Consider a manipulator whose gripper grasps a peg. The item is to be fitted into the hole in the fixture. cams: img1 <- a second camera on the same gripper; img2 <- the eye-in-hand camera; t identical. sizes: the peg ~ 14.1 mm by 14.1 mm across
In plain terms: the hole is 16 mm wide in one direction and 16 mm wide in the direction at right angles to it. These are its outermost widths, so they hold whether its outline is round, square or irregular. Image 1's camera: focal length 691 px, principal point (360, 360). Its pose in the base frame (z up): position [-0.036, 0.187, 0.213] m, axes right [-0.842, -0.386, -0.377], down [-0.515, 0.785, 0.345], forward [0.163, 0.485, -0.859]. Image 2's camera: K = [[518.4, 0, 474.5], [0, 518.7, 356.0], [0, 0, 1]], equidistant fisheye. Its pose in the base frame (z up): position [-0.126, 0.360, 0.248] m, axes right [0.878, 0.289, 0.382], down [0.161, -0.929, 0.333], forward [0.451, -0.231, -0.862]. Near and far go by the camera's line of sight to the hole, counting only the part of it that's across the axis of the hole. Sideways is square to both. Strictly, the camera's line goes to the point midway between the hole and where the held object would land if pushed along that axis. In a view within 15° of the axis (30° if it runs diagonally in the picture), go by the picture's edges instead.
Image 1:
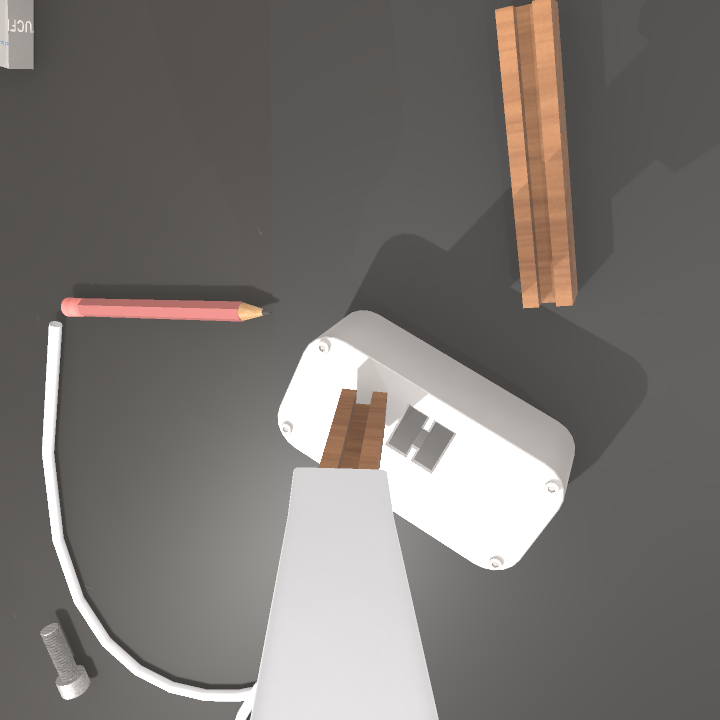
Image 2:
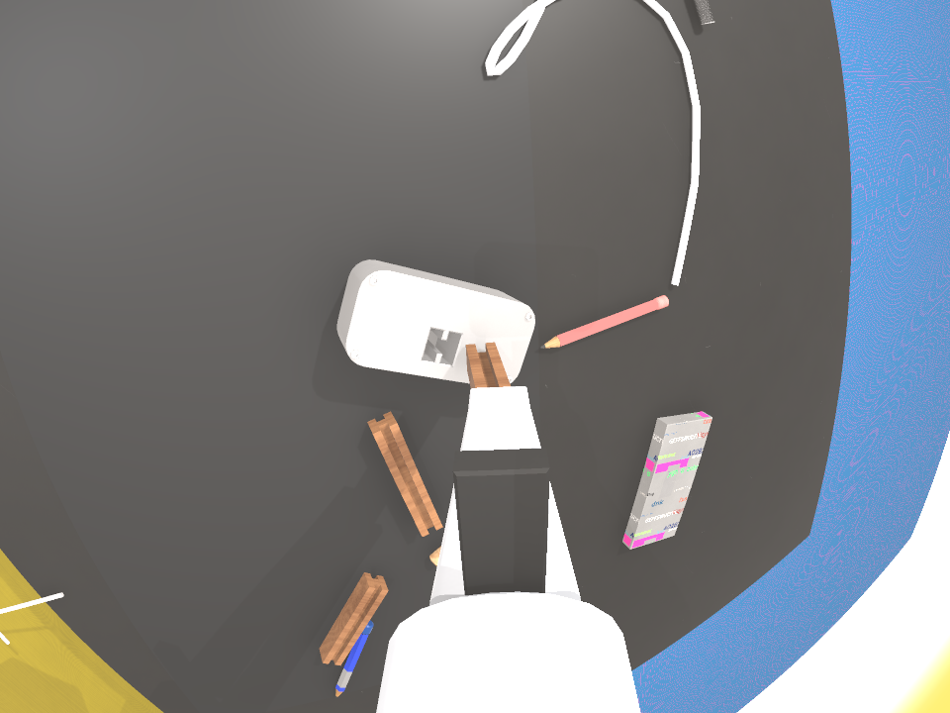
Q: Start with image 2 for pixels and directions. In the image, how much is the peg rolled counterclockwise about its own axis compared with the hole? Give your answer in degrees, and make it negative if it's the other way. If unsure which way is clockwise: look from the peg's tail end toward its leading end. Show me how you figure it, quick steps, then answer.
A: Across its leading end, its midline runs from (466, 358) to (495, 355)
Matched to the hole, that would run from (467, 353) to (494, 360)
So it's rolled about 21° counterclockwise
Answer: 21
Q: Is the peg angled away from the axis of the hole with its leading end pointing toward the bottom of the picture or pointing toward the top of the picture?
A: up
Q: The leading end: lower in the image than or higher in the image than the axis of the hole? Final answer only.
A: lower
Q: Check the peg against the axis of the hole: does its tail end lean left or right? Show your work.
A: Leading end at (480, 356)
30 mm back along its center line: (488, 384)
If it were straight, that would be at (507, 379)
The difference has a component of 18.2 px left
At about 2.13 px/mm, that's 18.2 / 2.13 = 8.5 mm
Its tail end leans asin(8.5 / 30) = 16° that way, so its leading end points right
Answer: left
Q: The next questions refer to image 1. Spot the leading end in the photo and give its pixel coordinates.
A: (363, 411)
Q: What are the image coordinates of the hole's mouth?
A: (419, 439)
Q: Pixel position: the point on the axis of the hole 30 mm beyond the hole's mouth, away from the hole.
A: (386, 487)
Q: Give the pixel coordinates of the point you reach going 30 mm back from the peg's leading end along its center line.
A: (353, 458)
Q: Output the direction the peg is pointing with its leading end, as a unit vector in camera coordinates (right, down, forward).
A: [0.09, -0.36, 0.93]
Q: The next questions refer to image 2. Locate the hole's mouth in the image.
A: (442, 347)
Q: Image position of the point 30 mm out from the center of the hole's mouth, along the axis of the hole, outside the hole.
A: (465, 370)
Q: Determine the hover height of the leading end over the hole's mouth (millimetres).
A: 3.5 mm
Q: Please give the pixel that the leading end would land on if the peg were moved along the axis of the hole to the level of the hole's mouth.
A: (478, 354)
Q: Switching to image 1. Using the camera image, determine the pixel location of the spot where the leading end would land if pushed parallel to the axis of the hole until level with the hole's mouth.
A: (367, 406)
